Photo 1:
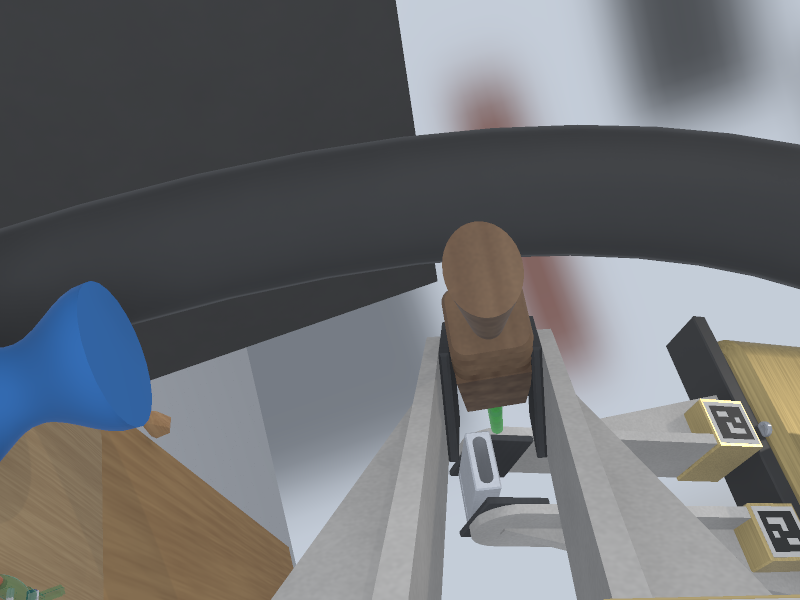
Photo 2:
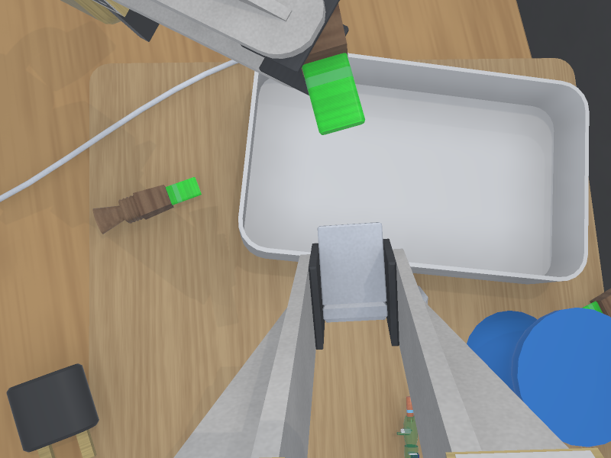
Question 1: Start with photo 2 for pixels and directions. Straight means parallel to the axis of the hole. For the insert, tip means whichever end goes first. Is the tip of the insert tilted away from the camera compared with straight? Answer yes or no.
no
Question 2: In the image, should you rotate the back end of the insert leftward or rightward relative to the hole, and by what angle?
Rightward, 11°
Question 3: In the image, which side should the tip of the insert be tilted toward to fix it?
Left
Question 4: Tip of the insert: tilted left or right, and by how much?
Right by 11°
